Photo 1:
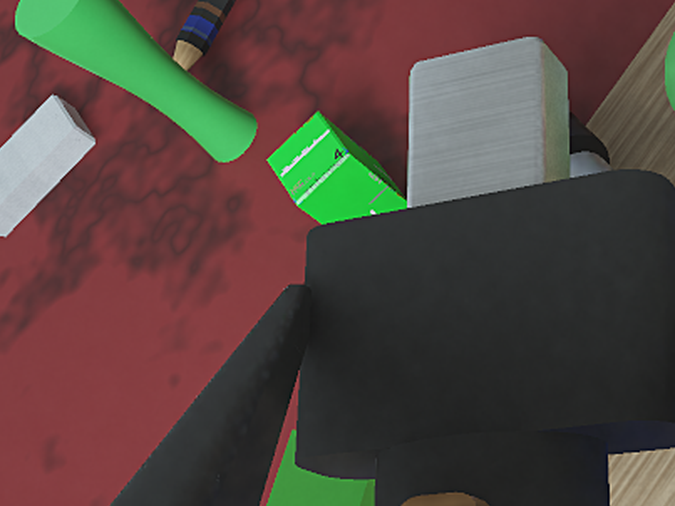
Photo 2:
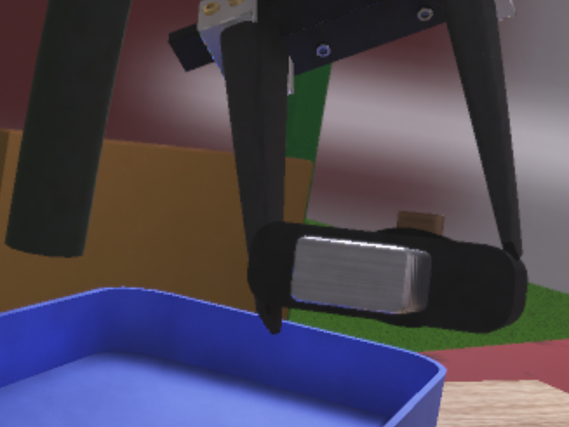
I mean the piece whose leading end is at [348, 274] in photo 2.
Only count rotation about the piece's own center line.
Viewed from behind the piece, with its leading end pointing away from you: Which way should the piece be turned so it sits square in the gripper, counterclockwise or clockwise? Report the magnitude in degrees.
Clockwise, 23.5°

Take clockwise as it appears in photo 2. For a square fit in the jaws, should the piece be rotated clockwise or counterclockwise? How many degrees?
Counterclockwise, 23.5°

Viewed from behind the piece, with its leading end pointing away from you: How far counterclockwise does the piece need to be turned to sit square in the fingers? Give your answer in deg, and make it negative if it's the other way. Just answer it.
-23.5

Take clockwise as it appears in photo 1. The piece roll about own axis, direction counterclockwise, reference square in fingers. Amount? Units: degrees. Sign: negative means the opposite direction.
23.5
